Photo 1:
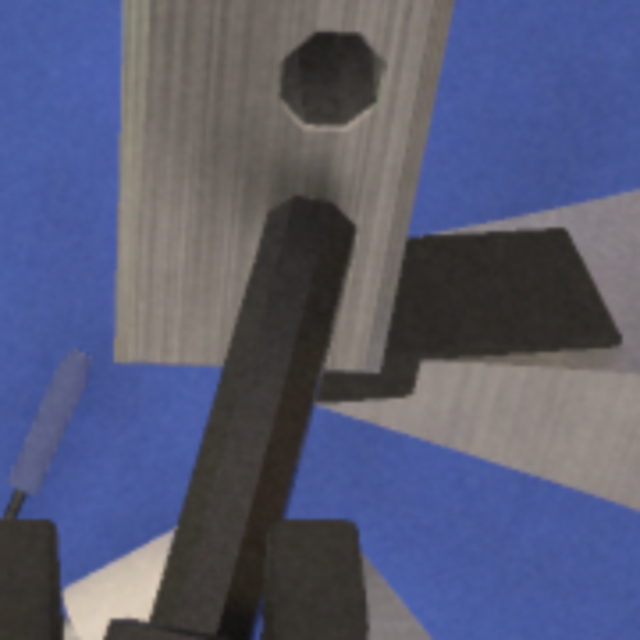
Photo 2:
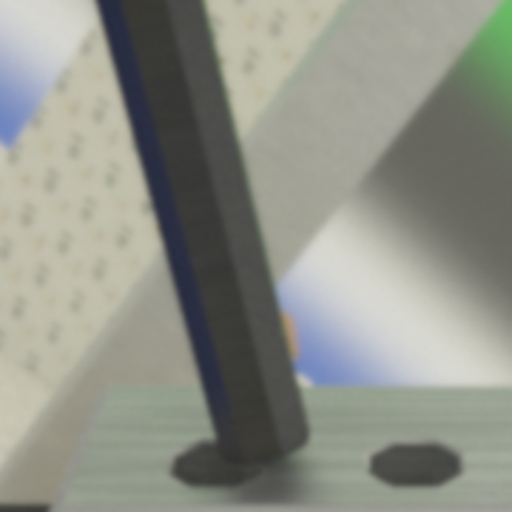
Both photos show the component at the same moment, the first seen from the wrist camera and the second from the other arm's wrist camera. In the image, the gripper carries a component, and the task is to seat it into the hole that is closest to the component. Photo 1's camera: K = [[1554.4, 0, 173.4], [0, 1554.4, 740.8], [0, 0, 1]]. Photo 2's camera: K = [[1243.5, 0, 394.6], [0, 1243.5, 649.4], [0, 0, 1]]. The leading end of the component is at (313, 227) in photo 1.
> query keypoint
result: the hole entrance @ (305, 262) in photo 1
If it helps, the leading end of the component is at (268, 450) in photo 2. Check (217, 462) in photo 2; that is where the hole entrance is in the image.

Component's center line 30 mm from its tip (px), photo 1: (229, 532)
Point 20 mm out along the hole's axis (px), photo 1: (319, 425)
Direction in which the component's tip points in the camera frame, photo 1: [0.24, -0.88, 0.41]
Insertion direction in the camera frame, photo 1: [0.00, -0.80, 0.60]
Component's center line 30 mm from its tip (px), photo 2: (162, 45)
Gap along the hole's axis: 0.11 cm
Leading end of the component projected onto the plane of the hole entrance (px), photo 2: (269, 462)
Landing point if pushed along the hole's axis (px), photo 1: (312, 218)
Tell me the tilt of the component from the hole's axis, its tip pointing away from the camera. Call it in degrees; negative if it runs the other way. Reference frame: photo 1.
-9.4
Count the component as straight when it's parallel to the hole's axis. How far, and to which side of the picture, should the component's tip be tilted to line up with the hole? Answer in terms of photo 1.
15.6° to the left
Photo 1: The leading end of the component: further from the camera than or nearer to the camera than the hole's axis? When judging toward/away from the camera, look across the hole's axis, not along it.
Nearer
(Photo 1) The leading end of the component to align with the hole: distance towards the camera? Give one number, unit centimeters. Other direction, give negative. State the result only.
-0.41
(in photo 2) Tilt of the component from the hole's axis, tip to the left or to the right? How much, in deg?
Right, 10.0°
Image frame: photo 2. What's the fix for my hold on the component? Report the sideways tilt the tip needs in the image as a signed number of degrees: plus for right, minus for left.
-10.0°
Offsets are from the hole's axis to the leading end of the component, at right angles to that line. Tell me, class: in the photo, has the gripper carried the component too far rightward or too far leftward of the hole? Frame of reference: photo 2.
It has carried it too far rightward.
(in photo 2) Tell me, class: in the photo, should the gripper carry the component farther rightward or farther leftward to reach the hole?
It should carry it farther leftward.
